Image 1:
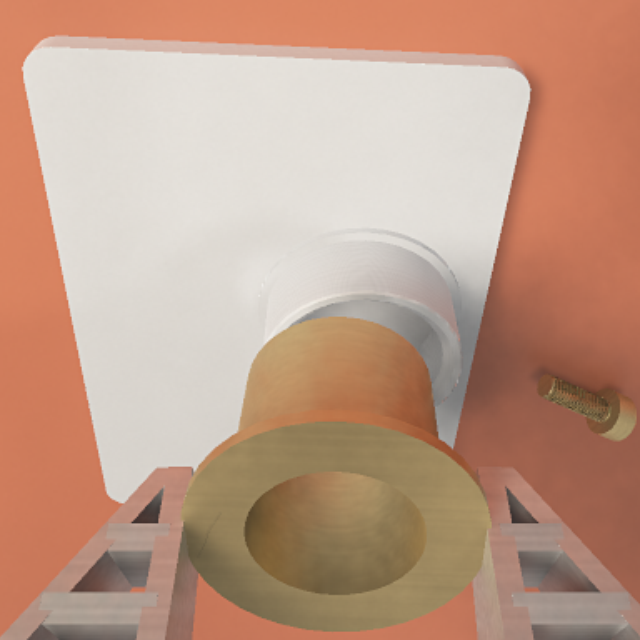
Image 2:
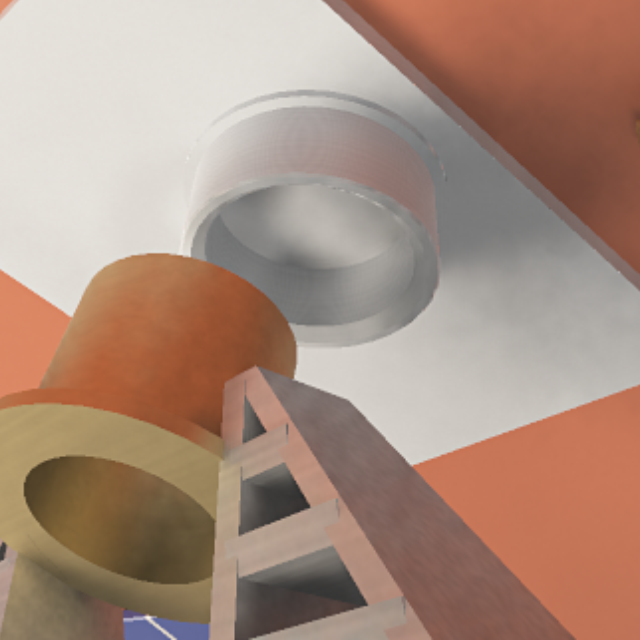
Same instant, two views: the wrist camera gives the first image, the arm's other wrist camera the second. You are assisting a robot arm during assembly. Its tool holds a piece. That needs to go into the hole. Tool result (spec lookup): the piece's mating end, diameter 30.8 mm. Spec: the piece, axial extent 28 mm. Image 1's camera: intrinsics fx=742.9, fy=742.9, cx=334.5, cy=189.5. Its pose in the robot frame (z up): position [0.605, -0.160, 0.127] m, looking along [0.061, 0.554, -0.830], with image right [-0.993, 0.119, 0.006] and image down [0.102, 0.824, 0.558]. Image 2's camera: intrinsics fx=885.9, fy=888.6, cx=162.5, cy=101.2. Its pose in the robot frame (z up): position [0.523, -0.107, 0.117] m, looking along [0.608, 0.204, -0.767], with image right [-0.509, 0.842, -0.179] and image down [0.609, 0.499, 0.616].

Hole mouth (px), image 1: x=362, y=367
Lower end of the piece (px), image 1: x=339, y=391
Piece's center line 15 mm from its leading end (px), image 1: x=337, y=461
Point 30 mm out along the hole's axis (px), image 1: x=368, y=502
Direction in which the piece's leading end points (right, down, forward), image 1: [0.02, -0.46, 0.89]
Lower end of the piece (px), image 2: x=186, y=335
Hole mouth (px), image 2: x=306, y=269
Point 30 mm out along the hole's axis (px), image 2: x=293, y=443
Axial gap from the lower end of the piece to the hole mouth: 20 mm
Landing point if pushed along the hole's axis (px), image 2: x=207, y=229
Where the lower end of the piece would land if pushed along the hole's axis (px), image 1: x=338, y=307
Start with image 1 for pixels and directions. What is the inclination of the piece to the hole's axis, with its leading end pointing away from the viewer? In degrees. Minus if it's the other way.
7
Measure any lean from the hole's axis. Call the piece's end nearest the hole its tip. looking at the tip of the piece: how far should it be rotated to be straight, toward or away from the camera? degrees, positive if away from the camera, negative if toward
-7°
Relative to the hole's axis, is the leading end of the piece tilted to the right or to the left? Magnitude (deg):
1° right
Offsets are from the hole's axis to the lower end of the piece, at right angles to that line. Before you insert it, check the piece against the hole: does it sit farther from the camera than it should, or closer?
Closer
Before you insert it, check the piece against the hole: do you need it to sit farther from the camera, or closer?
Farther
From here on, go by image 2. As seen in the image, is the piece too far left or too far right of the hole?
Too far left
